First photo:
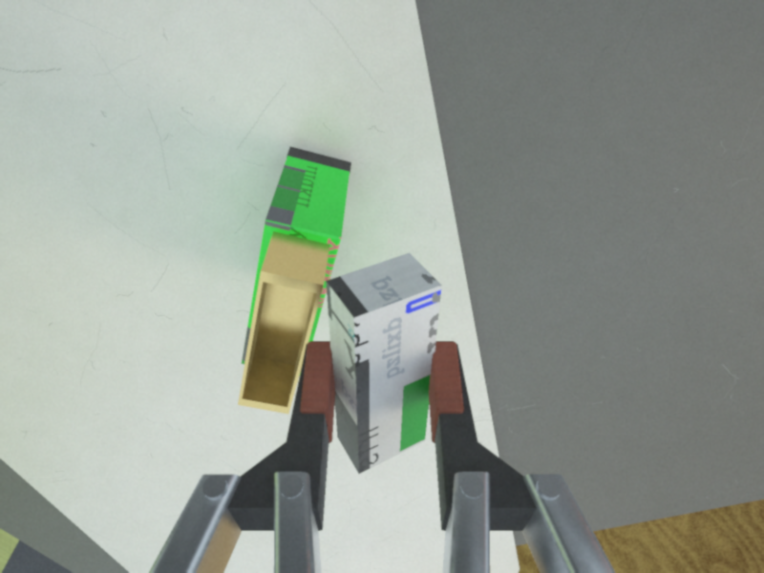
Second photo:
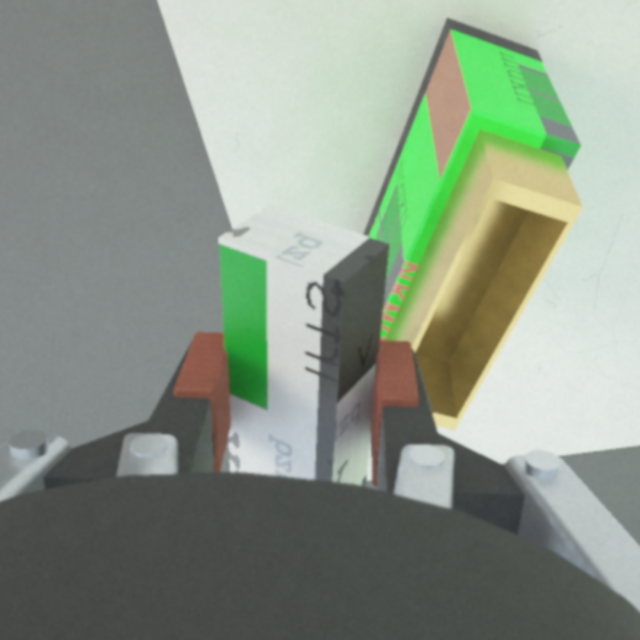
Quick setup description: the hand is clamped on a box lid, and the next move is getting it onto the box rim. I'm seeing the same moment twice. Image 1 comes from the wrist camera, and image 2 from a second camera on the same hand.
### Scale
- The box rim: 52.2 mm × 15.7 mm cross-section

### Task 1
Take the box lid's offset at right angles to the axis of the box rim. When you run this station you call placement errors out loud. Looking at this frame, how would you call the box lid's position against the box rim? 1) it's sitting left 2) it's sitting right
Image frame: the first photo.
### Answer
2

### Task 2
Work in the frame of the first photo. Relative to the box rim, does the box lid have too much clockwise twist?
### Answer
No.

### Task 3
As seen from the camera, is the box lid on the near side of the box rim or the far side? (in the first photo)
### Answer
near

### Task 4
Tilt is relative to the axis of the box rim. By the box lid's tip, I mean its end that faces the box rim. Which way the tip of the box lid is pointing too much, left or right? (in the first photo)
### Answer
It points too much to the left.

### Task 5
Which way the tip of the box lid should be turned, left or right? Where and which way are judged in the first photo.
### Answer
It should be turned to the right.
